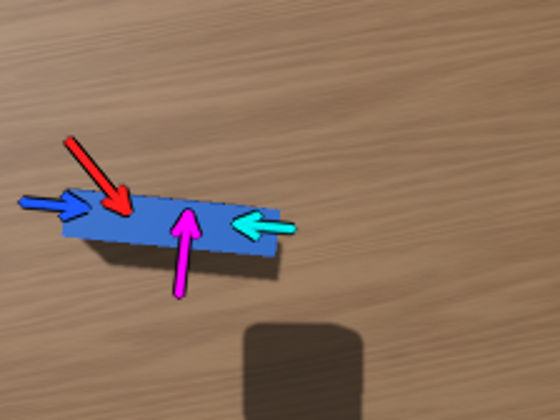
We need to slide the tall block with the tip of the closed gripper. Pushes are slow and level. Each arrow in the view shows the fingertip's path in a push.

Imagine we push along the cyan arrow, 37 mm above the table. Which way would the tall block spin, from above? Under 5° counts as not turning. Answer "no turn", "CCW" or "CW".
no turn
